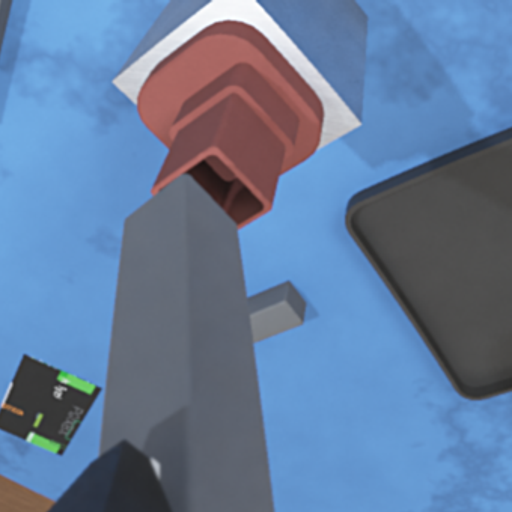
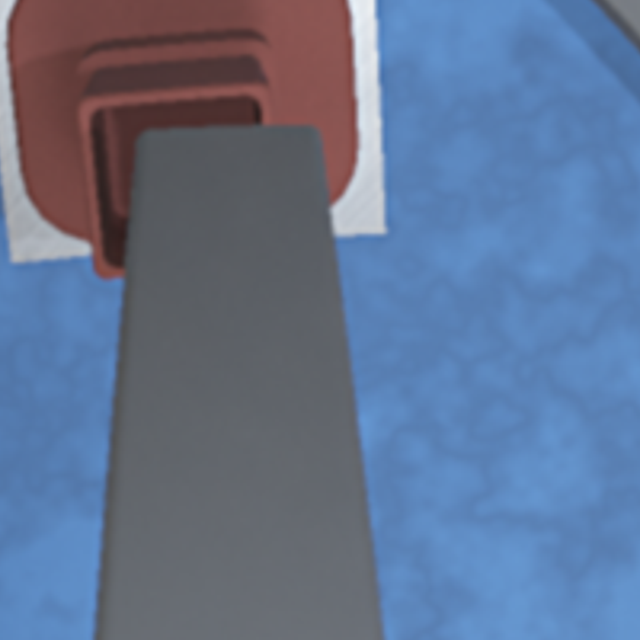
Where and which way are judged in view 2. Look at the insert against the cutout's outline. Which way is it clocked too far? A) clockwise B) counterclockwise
A
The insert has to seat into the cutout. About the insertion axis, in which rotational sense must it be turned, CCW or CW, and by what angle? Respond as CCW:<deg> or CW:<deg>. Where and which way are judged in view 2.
CCW:2
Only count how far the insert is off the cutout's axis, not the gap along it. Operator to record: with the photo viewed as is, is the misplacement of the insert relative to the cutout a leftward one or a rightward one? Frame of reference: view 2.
Rightward
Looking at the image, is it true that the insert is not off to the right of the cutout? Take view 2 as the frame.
No
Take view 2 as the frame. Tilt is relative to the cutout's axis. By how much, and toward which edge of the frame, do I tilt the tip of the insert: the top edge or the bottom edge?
15° toward the bottom edge
